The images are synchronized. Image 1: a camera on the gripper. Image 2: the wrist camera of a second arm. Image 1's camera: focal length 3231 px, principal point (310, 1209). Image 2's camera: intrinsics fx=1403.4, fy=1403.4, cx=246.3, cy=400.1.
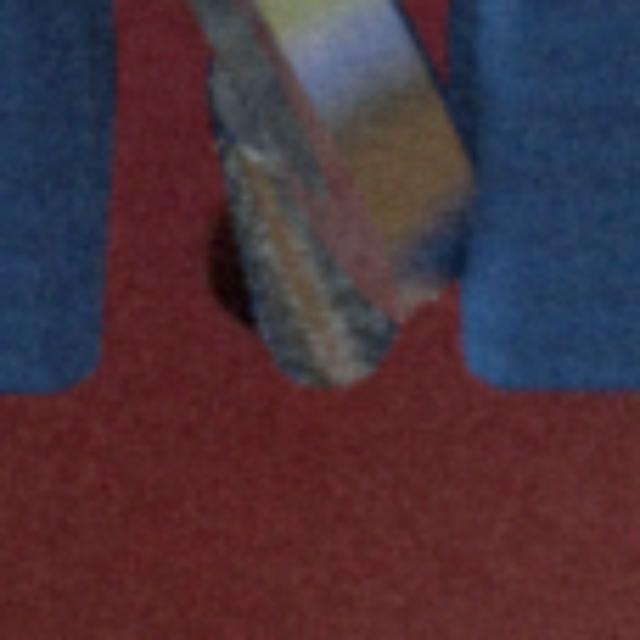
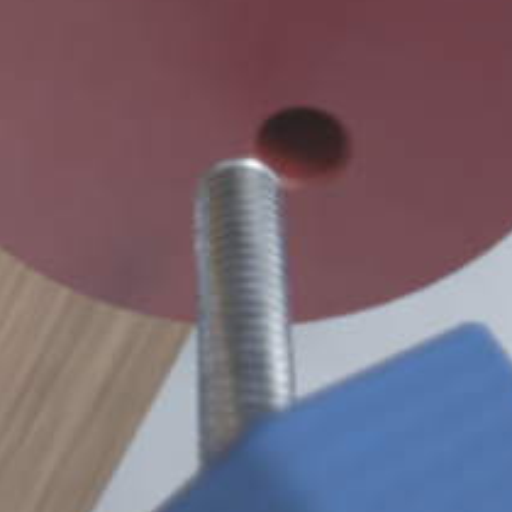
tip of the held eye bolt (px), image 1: (329, 321)
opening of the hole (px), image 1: (281, 260)
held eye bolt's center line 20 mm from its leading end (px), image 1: (305, 157)
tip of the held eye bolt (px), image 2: (238, 190)
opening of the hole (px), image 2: (300, 149)
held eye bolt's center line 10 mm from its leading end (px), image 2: (243, 307)
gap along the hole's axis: 4.5 mm
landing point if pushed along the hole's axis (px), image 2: (238, 141)
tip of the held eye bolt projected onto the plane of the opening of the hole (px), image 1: (327, 350)
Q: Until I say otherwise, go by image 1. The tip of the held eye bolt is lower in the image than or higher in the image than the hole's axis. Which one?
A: lower
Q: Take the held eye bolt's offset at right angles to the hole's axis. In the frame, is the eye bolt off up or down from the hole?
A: down
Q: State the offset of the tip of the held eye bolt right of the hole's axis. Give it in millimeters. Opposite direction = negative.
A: 1.7
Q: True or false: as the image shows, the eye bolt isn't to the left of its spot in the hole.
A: True
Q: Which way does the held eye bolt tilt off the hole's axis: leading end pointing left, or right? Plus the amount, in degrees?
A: 3° right
